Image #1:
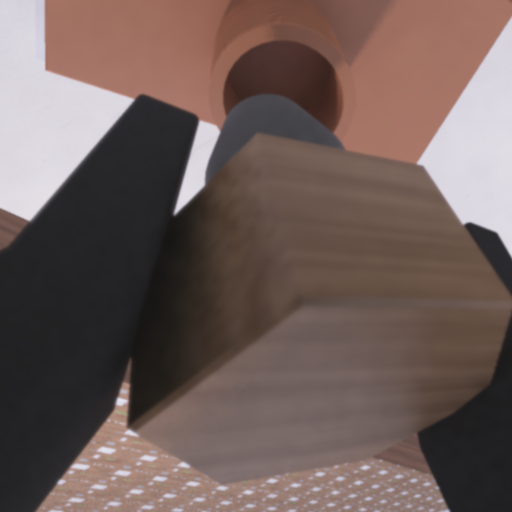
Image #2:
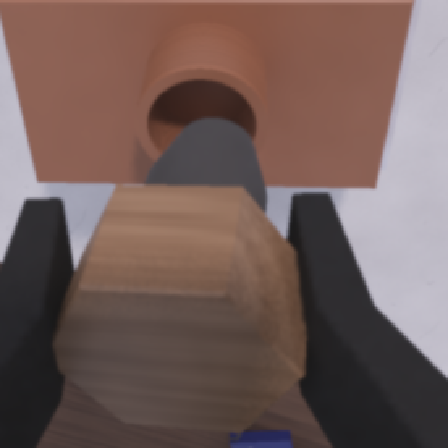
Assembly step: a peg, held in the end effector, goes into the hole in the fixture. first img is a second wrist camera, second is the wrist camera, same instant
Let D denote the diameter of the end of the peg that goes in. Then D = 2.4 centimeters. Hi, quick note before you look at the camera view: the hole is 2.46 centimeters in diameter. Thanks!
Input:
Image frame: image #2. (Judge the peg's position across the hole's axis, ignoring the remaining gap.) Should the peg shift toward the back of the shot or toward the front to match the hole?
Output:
Toward the back
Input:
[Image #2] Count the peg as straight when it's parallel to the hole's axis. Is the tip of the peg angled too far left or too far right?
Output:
Too far right
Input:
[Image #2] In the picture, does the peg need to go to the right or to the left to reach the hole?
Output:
It needs to go to the left.
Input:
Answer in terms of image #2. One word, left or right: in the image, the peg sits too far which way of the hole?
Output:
right
